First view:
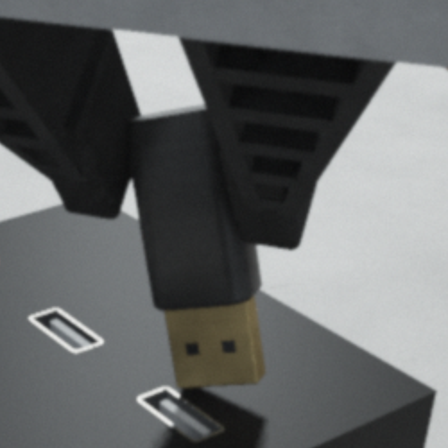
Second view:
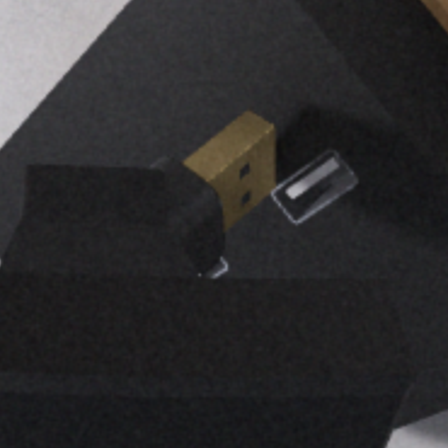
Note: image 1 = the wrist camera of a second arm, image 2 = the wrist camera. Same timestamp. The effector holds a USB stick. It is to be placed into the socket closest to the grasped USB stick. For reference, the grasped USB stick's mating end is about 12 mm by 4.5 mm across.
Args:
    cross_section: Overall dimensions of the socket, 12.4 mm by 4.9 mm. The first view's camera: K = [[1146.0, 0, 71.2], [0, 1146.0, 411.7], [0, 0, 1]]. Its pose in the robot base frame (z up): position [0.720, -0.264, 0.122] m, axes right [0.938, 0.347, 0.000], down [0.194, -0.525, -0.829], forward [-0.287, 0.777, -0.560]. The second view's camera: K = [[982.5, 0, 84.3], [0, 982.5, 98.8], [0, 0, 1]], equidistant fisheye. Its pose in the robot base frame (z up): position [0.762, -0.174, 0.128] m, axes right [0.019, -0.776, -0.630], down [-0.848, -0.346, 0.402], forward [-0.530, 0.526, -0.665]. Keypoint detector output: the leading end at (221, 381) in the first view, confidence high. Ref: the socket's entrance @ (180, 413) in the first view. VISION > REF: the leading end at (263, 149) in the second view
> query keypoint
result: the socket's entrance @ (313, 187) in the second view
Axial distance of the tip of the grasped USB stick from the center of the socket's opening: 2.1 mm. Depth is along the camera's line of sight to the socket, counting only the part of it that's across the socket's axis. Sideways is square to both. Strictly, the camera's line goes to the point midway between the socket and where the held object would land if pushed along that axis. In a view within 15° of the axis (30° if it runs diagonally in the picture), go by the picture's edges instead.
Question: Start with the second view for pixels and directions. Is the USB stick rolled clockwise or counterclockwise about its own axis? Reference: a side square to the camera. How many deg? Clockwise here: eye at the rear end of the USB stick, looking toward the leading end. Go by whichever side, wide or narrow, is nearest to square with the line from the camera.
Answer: Counterclockwise, 31.3°
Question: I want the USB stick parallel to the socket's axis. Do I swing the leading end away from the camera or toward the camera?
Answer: Away
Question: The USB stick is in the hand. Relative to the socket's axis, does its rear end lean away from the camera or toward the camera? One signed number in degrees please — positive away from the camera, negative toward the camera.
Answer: 19.6
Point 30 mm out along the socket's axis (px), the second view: (179, 318)
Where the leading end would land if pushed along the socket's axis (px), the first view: (220, 394)
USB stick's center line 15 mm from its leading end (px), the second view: (178, 219)
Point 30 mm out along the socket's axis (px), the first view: (192, 213)
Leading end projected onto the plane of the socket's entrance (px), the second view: (271, 141)
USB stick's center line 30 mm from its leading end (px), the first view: (187, 169)
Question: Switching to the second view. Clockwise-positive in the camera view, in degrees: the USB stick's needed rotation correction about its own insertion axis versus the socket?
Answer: 33.1°
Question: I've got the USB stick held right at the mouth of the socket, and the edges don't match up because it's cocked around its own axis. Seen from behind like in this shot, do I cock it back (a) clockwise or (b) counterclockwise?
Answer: a
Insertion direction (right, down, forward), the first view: [0.00, 0.83, 0.56]
